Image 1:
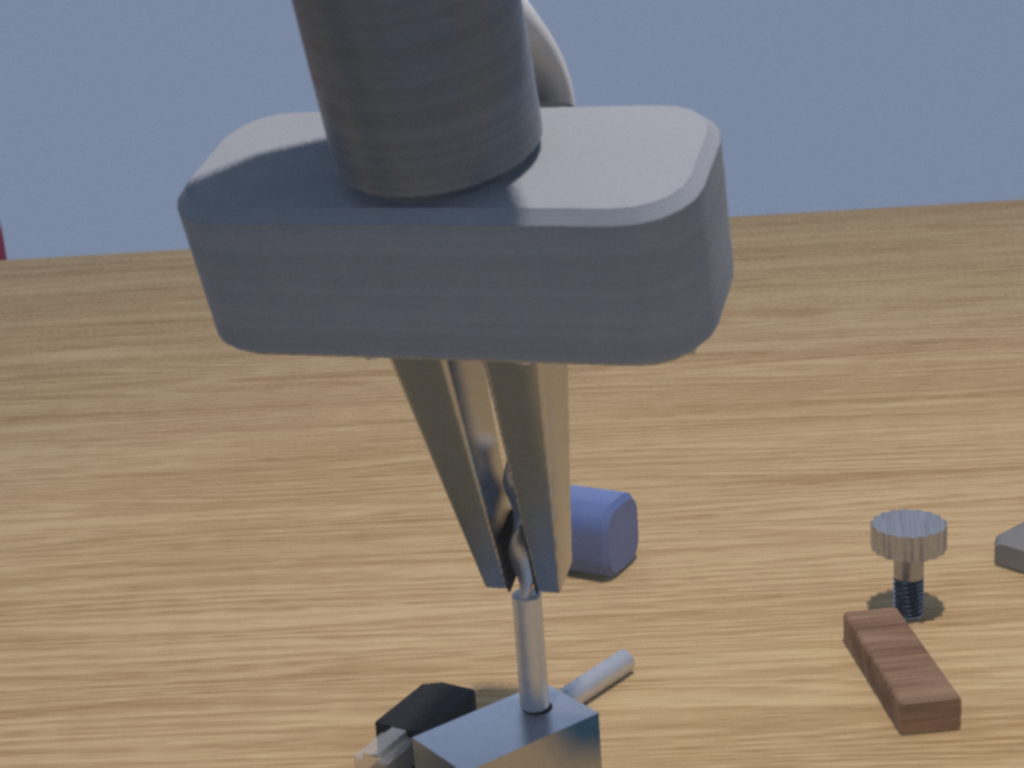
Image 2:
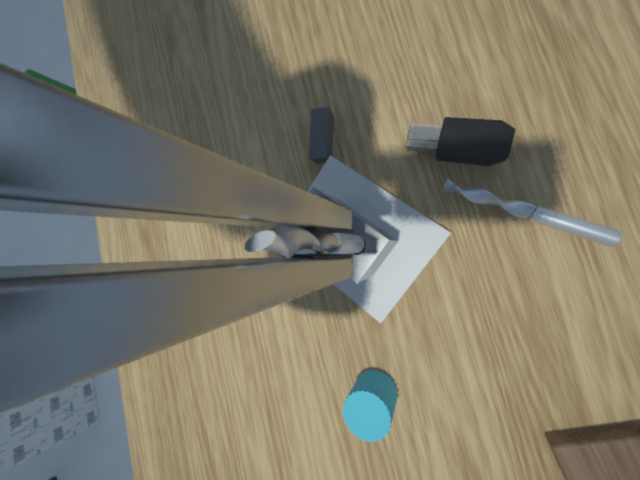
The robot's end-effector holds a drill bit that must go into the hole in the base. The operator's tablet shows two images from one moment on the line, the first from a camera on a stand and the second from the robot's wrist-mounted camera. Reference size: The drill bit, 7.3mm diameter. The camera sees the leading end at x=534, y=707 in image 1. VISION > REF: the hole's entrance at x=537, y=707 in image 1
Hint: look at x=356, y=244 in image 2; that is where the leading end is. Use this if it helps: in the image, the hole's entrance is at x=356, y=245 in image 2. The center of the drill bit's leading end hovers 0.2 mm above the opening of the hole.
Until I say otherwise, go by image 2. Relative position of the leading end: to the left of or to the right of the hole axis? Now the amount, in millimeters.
left, 0.2 mm
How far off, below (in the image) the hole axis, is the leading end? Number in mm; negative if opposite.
-0.5
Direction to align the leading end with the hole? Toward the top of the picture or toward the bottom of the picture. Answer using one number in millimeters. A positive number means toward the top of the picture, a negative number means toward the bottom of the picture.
-0.5
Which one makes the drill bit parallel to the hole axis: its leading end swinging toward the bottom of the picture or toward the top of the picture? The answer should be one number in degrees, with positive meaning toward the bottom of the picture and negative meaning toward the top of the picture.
0
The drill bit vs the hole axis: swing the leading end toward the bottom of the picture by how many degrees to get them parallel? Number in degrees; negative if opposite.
0
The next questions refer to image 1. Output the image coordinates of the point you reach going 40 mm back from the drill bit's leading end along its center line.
x=523, y=559
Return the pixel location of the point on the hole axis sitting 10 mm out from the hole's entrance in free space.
x=534, y=671
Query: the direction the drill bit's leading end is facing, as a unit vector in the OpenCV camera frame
[0.07, 0.95, 0.30]
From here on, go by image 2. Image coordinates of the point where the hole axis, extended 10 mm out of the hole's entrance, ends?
x=350, y=245
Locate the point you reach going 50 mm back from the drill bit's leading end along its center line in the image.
x=304, y=242
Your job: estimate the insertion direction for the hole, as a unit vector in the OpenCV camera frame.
[0.37, 0.03, 0.93]
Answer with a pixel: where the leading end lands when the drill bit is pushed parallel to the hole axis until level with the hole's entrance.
x=356, y=244
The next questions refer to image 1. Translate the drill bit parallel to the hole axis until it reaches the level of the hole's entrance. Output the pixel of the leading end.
x=534, y=707
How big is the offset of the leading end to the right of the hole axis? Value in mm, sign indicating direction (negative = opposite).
-0.6
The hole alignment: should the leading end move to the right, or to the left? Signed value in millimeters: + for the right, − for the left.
0.6
